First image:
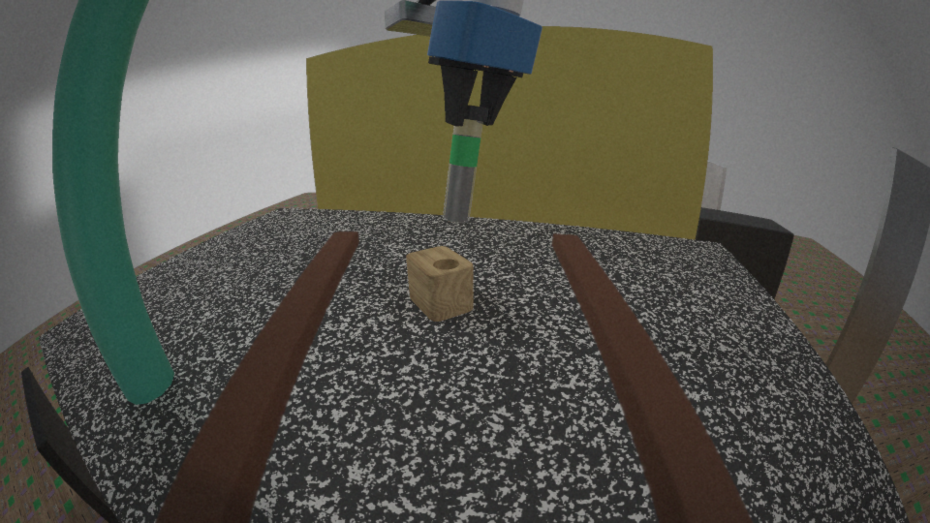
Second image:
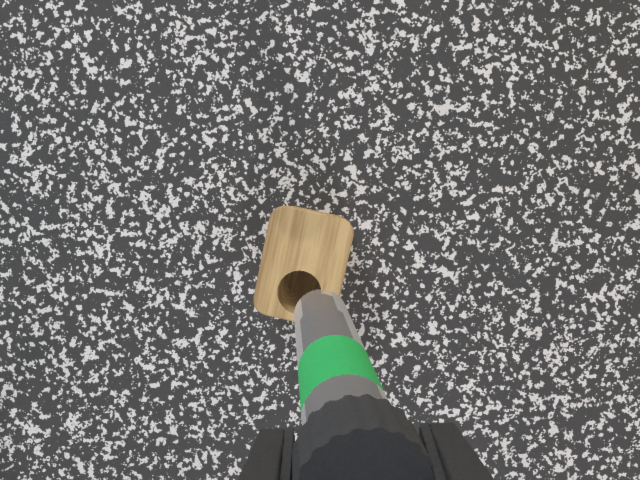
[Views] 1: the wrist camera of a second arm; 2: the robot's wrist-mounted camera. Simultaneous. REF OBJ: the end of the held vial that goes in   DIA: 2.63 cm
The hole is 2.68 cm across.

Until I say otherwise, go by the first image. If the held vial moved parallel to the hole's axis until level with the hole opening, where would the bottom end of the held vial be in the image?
(456, 260)
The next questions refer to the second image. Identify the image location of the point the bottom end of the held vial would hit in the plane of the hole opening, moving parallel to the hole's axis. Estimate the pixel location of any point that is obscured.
(321, 294)
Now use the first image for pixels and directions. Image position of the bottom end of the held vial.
(455, 219)
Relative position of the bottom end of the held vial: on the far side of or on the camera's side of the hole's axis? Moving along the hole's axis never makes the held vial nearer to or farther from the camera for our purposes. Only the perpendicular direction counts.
Far side
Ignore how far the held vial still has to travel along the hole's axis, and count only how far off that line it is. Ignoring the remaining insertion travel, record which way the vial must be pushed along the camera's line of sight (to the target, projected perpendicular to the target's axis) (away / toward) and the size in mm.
Toward, 7.9 mm
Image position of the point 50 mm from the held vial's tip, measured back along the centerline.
(462, 169)
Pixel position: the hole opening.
(446, 264)
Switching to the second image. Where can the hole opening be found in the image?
(299, 292)
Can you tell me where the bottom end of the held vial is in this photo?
(320, 314)
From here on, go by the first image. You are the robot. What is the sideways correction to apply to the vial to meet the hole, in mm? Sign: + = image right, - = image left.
-11.0 mm
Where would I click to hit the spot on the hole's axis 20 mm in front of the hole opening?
(445, 245)
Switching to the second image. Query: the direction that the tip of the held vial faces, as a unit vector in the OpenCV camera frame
[-0.09, -0.18, 0.98]
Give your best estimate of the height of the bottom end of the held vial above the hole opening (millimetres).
44.4 mm
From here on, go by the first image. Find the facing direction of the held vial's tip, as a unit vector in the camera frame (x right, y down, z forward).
[-0.13, 0.91, 0.40]
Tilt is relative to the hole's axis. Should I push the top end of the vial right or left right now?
Left
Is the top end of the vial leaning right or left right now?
Right
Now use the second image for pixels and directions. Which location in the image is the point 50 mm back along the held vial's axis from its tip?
(332, 362)
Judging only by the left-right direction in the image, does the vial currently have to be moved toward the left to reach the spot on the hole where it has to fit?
Yes
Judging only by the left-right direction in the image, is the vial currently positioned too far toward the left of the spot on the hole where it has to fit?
No
